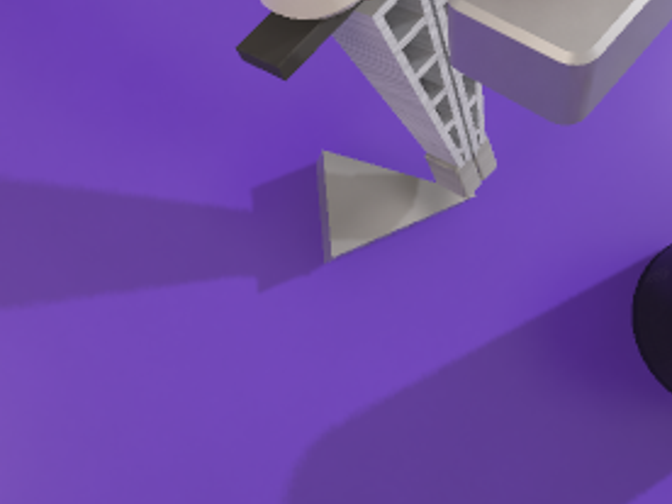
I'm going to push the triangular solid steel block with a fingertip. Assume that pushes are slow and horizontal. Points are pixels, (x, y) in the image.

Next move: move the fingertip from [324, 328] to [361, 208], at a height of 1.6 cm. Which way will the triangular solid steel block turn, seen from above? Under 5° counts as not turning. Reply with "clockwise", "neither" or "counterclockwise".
clockwise
